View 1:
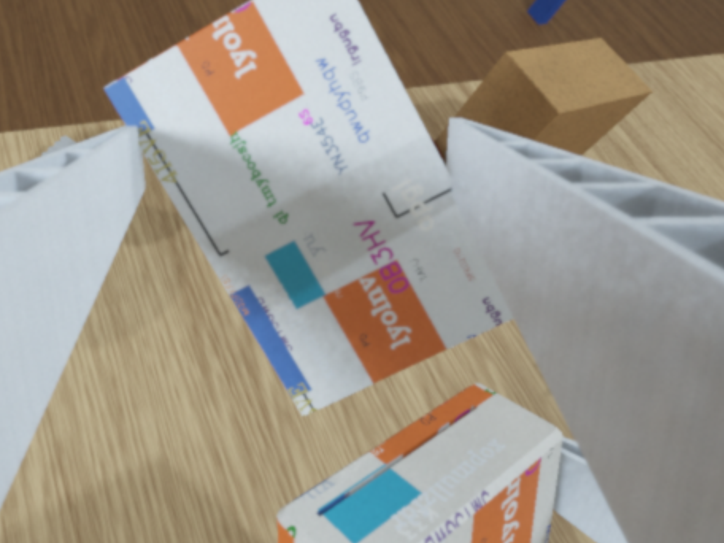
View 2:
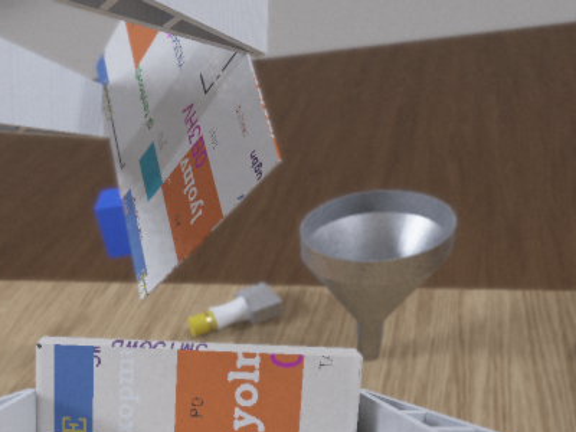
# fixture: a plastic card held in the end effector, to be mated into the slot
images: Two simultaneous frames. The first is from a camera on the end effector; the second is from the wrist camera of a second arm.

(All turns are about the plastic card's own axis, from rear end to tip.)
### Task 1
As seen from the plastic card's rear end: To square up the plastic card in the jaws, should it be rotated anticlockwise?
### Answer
yes
